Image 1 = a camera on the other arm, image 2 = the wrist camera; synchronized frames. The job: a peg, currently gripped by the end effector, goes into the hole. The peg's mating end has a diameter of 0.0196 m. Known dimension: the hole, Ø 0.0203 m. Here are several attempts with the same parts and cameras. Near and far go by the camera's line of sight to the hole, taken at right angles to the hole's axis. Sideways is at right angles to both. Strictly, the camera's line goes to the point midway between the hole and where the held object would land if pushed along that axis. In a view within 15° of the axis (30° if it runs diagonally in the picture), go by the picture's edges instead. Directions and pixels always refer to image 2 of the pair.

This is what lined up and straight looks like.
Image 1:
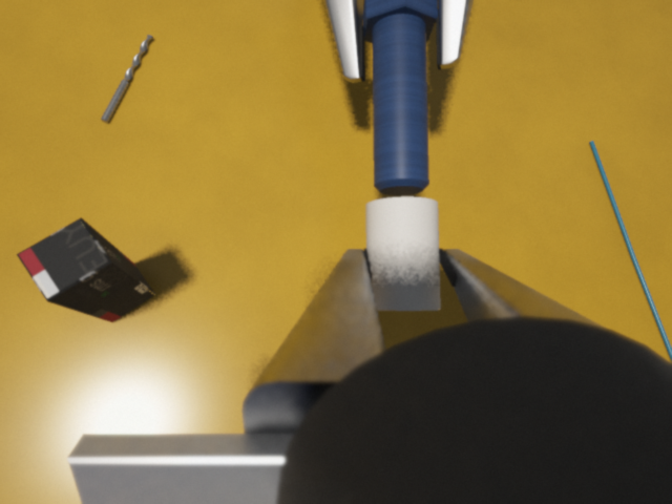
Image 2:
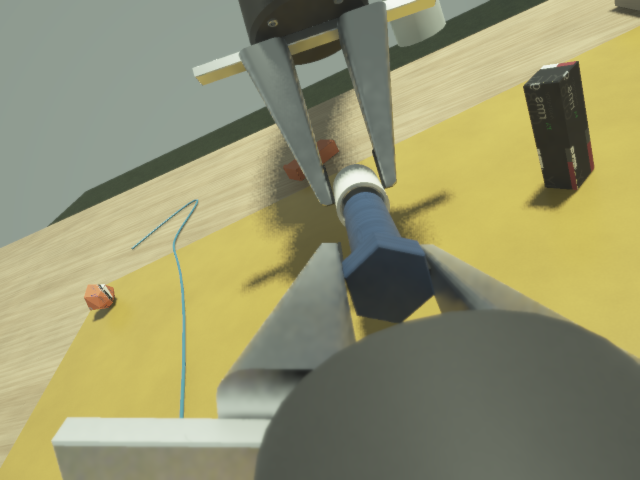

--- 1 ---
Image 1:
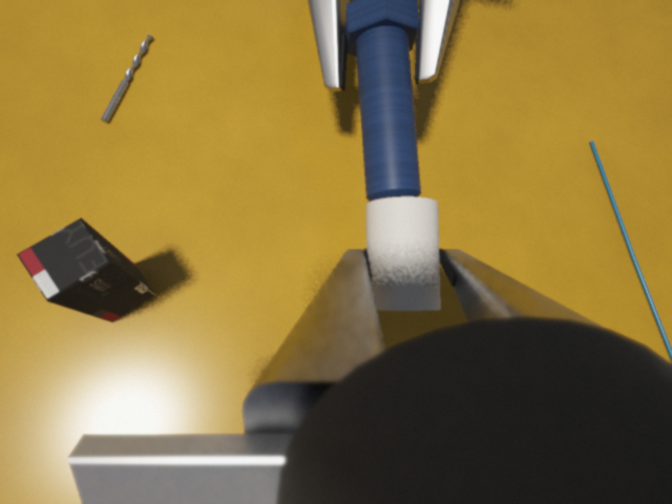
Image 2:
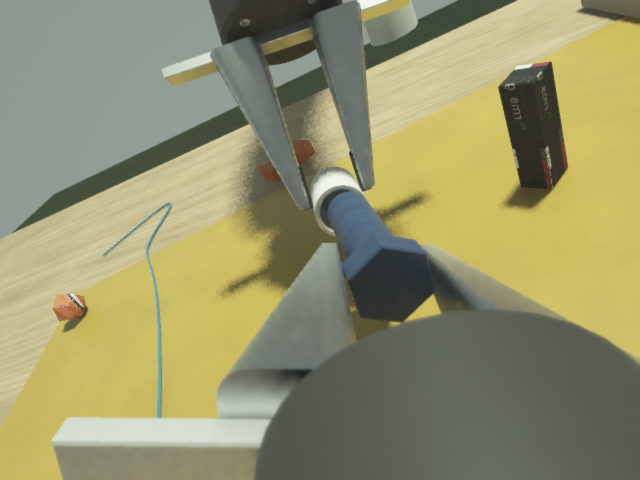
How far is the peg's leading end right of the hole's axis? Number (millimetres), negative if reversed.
2.7
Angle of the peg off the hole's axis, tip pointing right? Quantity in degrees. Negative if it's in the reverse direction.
-3
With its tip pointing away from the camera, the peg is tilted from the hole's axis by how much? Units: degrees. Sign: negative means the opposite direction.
-1
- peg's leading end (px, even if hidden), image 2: (347, 210)
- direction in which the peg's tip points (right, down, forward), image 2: [-0.13, -0.39, 0.91]
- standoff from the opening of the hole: 1.3 mm

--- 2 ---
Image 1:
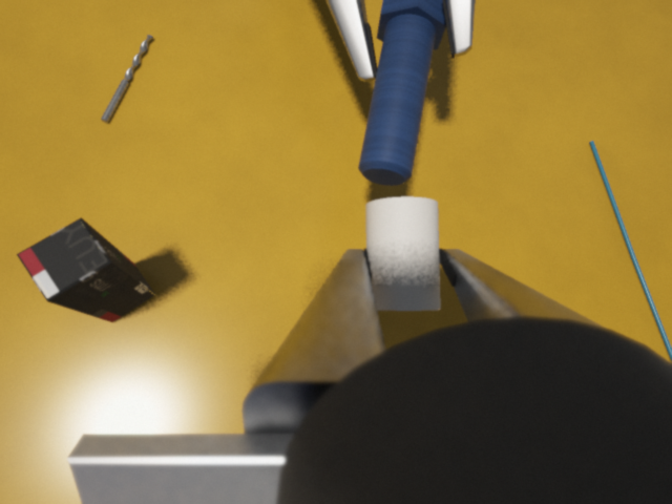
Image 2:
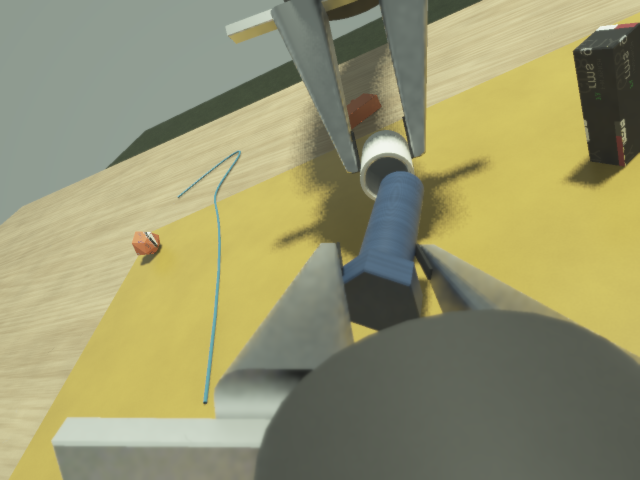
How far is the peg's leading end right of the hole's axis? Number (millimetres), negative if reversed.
6.2
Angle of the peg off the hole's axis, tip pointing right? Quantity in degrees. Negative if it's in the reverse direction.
10
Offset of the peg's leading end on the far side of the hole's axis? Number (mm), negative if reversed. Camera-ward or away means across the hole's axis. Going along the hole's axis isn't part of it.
1.4
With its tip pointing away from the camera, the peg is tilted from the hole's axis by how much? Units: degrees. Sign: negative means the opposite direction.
-7
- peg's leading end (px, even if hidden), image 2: (402, 188)
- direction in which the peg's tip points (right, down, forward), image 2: [0.27, -0.61, 0.75]
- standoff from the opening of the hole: 10.5 mm

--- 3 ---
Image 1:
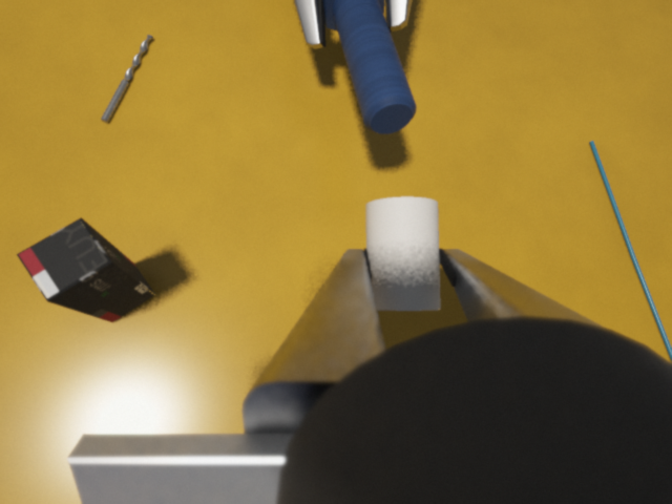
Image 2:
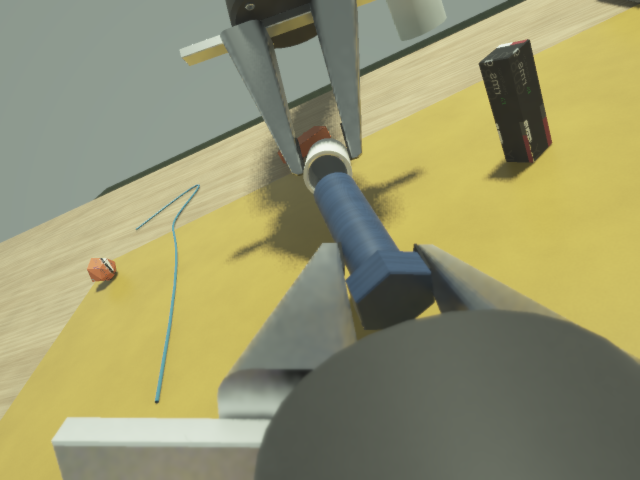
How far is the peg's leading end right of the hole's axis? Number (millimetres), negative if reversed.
3.0
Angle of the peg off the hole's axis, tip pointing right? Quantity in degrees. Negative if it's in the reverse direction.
-16
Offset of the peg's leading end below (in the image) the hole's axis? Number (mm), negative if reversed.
-1.1
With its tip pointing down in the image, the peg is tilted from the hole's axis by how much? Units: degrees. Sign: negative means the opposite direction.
-15
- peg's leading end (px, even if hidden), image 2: (333, 189)
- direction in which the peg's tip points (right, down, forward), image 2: [-0.25, -0.59, 0.77]
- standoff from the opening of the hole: 31.2 mm

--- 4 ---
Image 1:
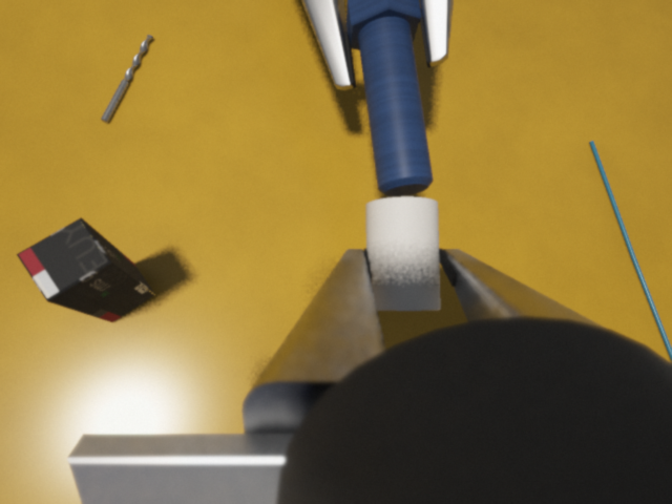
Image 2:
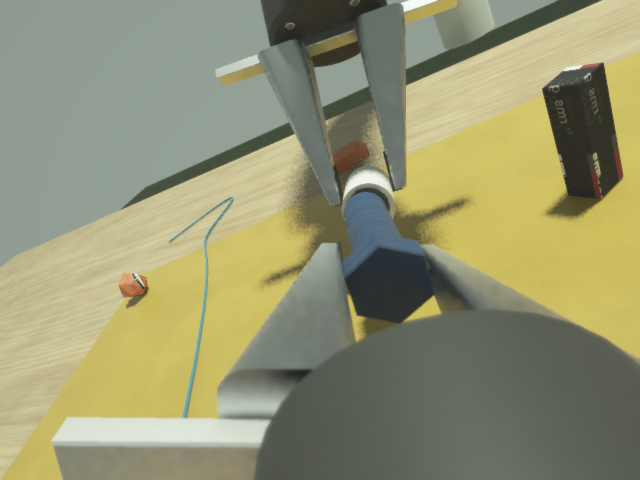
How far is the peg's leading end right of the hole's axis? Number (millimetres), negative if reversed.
-1.8
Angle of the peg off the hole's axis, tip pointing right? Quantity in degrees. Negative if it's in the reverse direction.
-7
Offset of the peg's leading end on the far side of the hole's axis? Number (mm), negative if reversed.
-0.5
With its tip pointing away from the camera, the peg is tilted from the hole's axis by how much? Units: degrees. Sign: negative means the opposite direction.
-1
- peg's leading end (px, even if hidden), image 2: (364, 211)
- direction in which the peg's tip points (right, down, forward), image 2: [-0.01, -0.38, 0.92]
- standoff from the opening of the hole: 4.9 mm
